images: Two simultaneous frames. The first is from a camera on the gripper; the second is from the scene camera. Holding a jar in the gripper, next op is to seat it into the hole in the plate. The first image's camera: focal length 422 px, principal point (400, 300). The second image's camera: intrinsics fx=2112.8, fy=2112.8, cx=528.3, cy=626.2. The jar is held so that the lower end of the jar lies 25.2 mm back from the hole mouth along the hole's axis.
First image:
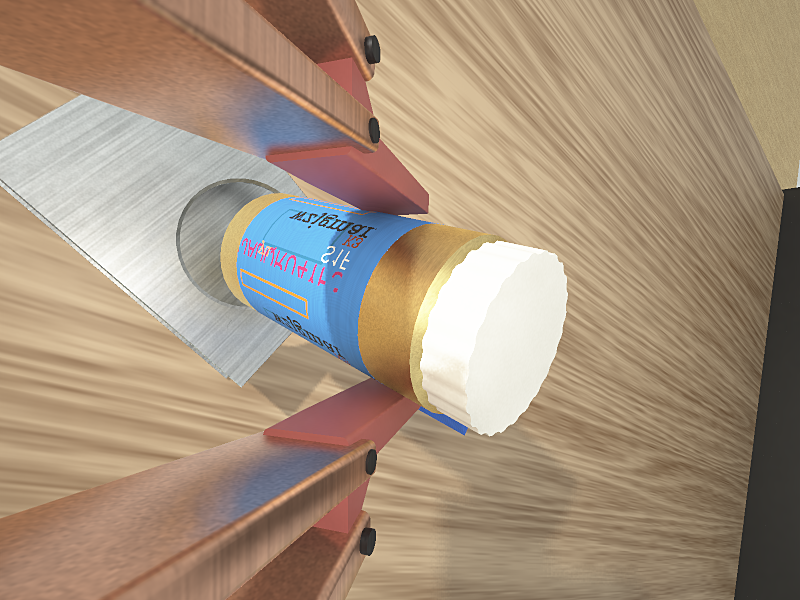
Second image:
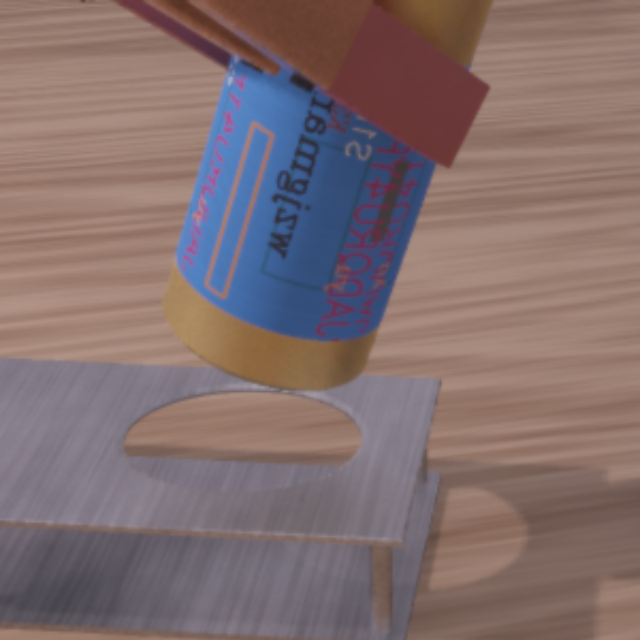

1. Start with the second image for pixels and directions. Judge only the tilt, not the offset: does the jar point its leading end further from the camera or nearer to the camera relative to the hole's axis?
further

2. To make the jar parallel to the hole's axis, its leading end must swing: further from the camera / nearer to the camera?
nearer

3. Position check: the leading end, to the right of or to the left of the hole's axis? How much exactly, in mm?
right, 5.7 mm

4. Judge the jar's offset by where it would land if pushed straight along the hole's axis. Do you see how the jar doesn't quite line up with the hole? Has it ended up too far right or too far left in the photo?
It's ended up too far right.

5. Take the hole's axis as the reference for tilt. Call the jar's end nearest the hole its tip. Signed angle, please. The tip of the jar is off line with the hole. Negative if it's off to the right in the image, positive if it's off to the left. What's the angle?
17°

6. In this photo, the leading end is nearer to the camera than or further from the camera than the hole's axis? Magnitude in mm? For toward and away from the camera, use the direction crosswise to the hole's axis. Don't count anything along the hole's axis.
nearer, 2.8 mm

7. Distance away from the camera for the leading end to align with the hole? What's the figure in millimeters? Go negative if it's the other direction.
2.8
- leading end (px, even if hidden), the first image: (277, 253)
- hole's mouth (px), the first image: (249, 244)
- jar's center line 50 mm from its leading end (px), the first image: (359, 284)
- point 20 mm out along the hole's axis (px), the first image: (264, 240)
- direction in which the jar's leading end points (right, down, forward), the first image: [-0.71, -0.27, 0.65]
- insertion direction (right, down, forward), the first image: [-0.60, -0.01, 0.80]
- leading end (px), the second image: (263, 337)
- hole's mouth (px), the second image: (242, 434)
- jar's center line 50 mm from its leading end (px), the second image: (326, 137)
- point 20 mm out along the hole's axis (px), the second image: (238, 354)
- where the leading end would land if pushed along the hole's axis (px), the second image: (268, 439)
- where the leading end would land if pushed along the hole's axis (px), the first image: (256, 257)

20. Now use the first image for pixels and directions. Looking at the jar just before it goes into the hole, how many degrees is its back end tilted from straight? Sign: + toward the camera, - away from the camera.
-6°

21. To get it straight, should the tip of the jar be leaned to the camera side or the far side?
Lean it 6° to the far side.
